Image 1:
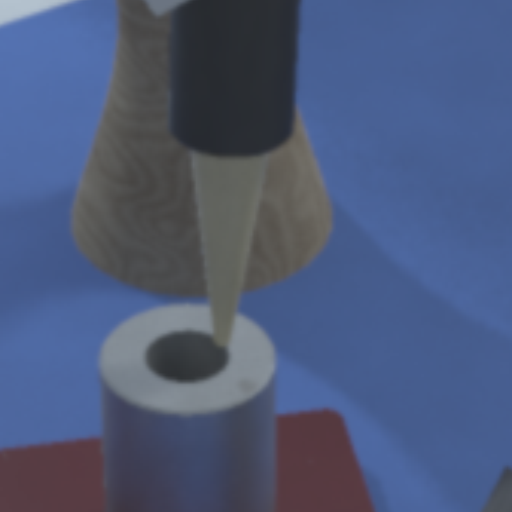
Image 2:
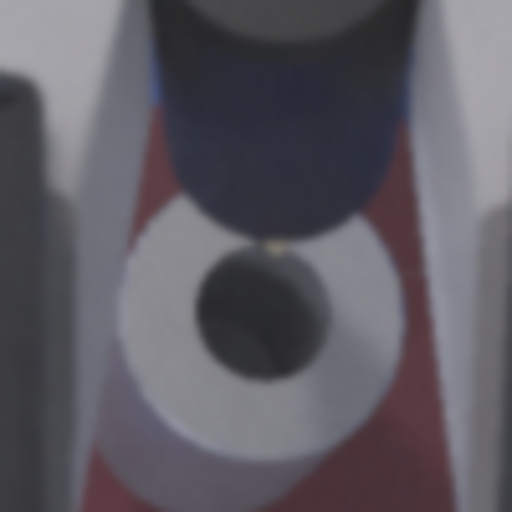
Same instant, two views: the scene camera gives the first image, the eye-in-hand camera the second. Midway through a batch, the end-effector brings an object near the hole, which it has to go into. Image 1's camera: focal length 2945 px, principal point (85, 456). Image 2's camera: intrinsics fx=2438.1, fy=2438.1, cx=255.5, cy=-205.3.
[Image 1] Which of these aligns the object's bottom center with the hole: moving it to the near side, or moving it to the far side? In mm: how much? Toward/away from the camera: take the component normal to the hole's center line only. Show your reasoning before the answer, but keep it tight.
Image 1: bottom at (222, 341), hole at (187, 356)
Image 2: bottom at (277, 240), hole at (263, 312)
Let g be the gap along the axis, d the offset away from image 1's camera, and s the offset to the right in image 1
s ≈ 4.9 mm
In image 1 it looks 1.9 mm out along the axis: 0.79 g + 0.62 d = 1.9
In image 2 it looks 5.6 mm out along the axis: 0.26 g - 0.75 d + 0.6 s = 5.6
Solving: g = 4.1 mm, d = -2.1 mm
Final answer: Far side, 2.1 mm
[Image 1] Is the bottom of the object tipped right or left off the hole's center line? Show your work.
Bottom at (222, 341)
50 mm back along its center line: (235, 6)
If it were straight, that would be at (219, 32)
The difference has a component of 17.2 px right
At about 7.74 px/mm, that's 17.2 / 7.74 = 2.2 mm
Its back end leans asin(2.2 / 50) = 3° that way, so its bottom points left
Final answer: Left
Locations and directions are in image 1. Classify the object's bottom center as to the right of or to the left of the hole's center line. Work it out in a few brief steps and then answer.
Bottom at (222, 341), hole at (187, 356)
Gap along the axis ≈ 4.0 mm
Pushed straight in, it lands at (222, 364)
Its miss has a component of 35.2 px right
Scale that way ≈ 7.12 px/mm
Offset = 35.2 / 7.12 = 4.9 mm
Final answer: Right
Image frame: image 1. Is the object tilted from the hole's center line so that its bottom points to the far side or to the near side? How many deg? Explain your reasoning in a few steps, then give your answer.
Bottom at (222, 341)
50 mm back along its center line: (235, 6)
If it were straight, that would be at (219, 32)
The difference has a component of 29.2 px to the far side
At about 4.13 px/mm, that's 29.2 / 4.13 = 7.1 mm
Its back end leans asin(7.1 / 50) = 8° that way, so its bottom points to the near side
Final answer: Near side, 8°
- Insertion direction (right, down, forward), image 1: [0.04, 0.77, 0.64]
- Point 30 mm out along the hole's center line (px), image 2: (323, 227)
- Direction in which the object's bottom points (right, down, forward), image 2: [0.00, 0.41, 0.91]
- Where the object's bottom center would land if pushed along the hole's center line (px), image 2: (269, 251)
